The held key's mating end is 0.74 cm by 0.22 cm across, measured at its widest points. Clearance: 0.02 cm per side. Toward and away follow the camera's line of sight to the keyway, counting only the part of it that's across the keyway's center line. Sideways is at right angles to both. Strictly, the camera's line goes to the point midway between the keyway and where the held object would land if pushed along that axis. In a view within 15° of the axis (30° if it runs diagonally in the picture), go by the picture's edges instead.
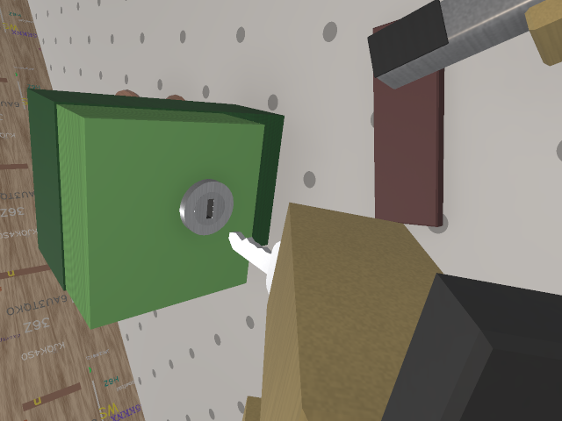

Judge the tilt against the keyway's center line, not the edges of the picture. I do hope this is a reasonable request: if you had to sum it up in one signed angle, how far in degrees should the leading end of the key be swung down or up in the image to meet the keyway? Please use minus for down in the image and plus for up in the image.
-2°

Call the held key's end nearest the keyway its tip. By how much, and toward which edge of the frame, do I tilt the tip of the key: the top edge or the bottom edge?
2° toward the bottom edge

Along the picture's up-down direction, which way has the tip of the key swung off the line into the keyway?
Upward

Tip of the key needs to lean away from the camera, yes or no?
Yes

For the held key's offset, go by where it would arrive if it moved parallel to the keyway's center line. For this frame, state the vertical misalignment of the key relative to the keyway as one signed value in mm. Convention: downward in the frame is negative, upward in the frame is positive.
-4 mm

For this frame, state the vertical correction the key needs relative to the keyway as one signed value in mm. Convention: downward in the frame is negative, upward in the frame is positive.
+4 mm

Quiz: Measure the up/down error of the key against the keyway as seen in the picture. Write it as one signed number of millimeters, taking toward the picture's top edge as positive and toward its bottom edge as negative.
-4 mm

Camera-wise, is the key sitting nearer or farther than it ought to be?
nearer

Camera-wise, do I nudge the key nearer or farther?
farther

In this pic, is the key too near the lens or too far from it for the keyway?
Too near
